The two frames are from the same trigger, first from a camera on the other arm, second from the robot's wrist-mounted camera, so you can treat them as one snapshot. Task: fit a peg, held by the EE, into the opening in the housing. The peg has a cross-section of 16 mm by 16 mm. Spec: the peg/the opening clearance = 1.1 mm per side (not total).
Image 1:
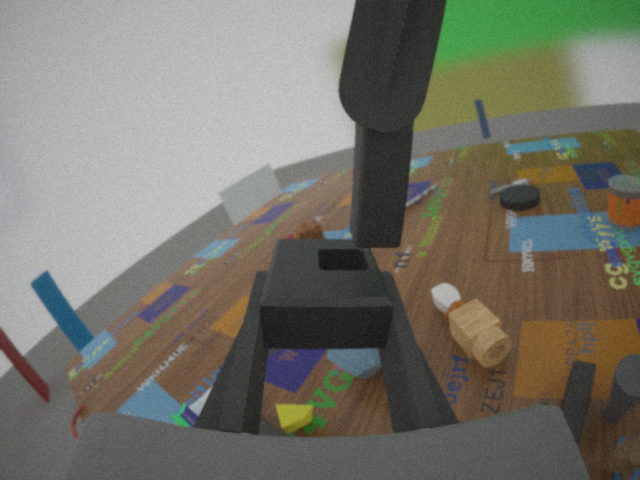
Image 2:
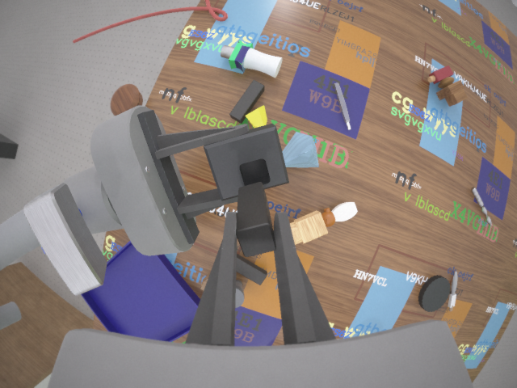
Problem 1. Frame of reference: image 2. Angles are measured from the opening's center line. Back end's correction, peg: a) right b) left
a
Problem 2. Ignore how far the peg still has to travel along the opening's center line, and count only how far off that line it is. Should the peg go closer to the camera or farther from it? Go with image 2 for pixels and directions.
Closer
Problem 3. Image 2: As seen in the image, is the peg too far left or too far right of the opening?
Too far left
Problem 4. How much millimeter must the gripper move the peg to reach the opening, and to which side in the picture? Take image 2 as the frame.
3.5 mm to the right
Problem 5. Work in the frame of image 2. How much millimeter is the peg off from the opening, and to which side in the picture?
3.5 mm to the left
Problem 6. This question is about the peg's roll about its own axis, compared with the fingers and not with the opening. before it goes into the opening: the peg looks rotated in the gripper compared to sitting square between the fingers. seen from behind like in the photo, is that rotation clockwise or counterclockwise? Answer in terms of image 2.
counterclockwise
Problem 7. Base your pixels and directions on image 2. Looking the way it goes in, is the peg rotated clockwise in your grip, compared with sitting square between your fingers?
No
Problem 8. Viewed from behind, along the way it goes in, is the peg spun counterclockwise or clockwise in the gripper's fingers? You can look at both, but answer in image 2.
counterclockwise
